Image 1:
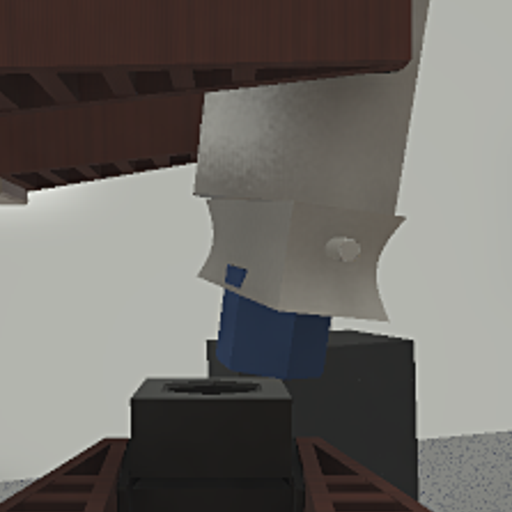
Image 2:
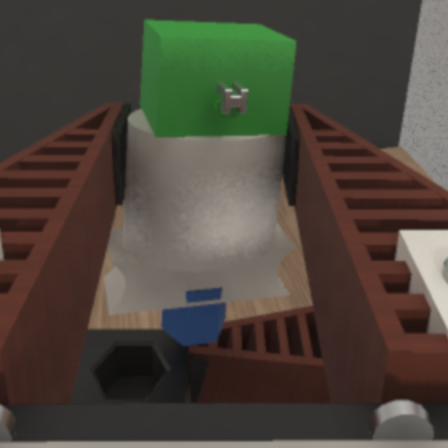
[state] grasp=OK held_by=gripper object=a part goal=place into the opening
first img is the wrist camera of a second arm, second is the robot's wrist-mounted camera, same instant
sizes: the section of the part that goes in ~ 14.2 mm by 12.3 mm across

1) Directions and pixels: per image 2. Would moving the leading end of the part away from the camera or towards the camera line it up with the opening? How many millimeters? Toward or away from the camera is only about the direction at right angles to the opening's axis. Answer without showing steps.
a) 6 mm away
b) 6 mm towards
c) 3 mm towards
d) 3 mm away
b
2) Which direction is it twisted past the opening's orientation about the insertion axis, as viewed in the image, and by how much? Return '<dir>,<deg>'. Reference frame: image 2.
counterclockwise,15
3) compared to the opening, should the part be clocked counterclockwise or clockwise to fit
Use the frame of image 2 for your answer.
clockwise
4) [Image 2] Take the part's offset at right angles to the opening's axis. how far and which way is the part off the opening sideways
13 mm right
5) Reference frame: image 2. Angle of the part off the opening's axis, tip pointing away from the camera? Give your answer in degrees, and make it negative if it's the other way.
-7
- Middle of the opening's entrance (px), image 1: x=212, y=387
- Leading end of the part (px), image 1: x=267, y=368
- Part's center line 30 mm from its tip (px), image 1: x=301, y=128
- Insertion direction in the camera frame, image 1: [0.00, 0.99, 0.12]
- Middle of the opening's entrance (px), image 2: x=130, y=368
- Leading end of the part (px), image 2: x=193, y=325
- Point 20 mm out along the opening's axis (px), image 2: x=125, y=289
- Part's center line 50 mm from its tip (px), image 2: x=210, y=102
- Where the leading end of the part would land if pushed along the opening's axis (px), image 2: x=193, y=340
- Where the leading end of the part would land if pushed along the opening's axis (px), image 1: x=267, y=399
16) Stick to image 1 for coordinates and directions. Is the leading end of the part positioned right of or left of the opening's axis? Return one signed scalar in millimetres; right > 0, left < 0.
+8
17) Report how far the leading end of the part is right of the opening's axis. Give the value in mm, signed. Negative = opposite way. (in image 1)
+8
